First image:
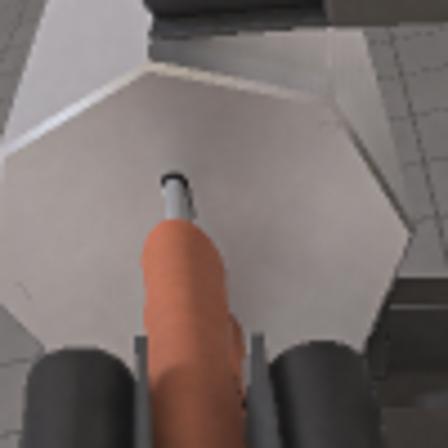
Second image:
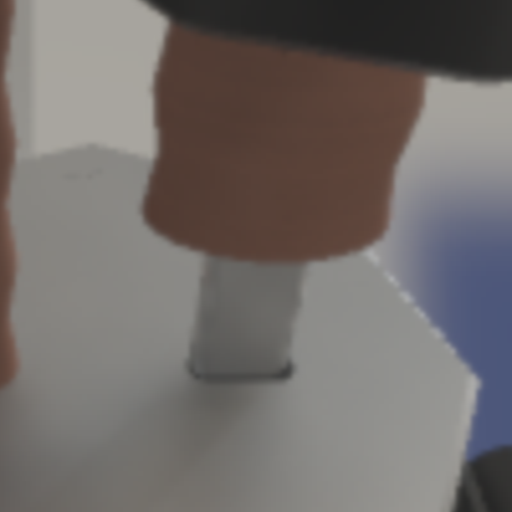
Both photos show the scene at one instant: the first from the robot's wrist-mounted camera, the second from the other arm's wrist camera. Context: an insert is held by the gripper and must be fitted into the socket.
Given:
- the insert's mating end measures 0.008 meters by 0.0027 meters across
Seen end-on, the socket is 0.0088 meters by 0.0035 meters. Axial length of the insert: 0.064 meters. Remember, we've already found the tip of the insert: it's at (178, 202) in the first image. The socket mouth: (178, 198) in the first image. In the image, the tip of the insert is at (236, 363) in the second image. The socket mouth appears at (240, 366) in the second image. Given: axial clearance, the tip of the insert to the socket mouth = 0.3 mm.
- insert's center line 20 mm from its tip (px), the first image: (186, 295)
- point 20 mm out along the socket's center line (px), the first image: (173, 293)
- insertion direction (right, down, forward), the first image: [0.07, -0.71, 0.70]
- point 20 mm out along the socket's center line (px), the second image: (276, 163)
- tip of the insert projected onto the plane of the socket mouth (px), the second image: (236, 365)
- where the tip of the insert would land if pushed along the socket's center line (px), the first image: (178, 201)
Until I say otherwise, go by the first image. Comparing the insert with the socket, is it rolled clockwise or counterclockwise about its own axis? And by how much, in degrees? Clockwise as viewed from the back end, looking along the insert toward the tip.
counterclockwise, 2°
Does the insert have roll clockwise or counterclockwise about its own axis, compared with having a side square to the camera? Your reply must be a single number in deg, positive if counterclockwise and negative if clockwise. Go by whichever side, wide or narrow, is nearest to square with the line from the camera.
9
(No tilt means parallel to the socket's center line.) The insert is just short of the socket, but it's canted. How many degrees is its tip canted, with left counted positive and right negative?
+4°
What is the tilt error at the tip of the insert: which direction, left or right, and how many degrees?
Left, 4°
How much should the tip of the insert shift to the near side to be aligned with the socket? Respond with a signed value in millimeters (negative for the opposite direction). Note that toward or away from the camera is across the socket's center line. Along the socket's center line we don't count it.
0.3
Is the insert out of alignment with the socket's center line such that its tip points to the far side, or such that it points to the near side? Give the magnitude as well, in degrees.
far side, 1°
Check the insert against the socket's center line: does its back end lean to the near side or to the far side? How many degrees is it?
near side, 1°
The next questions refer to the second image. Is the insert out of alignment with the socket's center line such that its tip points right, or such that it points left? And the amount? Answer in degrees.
left, 1°
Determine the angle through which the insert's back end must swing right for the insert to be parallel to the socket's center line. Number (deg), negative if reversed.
-1
